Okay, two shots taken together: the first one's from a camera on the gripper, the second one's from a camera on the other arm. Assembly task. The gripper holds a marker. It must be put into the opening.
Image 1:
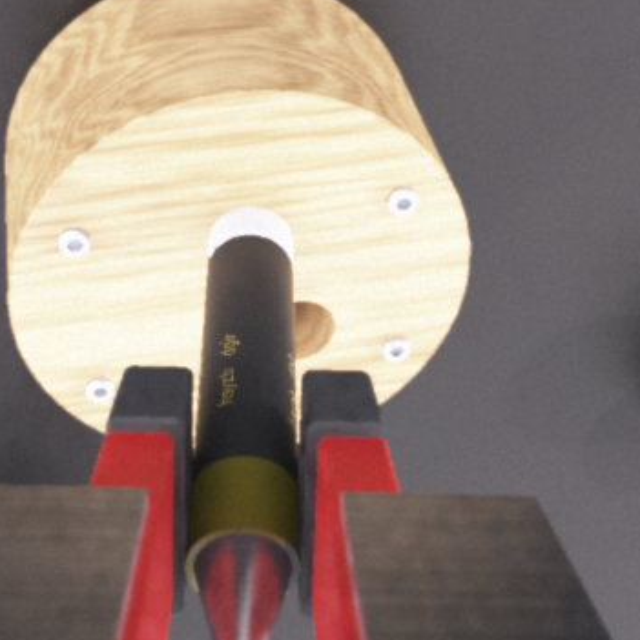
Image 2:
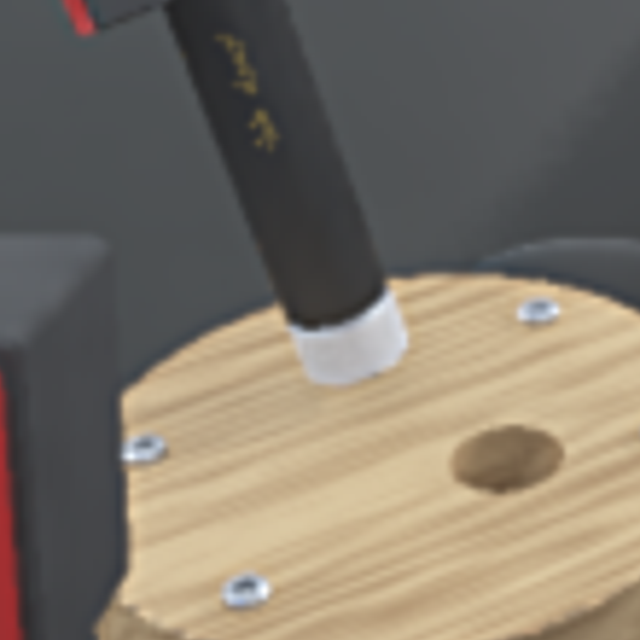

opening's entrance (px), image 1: [297, 331]
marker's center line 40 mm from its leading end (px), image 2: [246, 60]
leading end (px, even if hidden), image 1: [250, 239]
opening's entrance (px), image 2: [506, 458]
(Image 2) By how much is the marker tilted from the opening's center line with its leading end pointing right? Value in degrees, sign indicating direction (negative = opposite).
11
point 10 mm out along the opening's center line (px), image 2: [498, 384]
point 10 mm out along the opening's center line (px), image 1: [308, 371]
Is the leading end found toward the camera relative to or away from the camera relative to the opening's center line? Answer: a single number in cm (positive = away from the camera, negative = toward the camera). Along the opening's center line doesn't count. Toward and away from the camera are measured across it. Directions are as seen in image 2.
1.9
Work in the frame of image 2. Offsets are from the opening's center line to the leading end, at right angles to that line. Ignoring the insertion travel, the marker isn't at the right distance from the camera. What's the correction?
Bring it closer to the camera.
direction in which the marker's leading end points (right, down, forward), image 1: [0.00, -0.60, 0.80]
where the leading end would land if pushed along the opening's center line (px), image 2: [363, 386]
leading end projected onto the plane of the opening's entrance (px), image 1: [247, 225]
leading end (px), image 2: [359, 359]
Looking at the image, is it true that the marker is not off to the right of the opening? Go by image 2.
Yes
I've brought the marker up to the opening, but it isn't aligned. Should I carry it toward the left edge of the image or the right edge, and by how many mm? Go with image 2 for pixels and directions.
The right edge, 15 mm
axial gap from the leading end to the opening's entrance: 0.4 cm
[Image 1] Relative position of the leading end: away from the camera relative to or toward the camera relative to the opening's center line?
toward
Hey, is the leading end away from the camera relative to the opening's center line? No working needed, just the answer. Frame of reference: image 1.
no
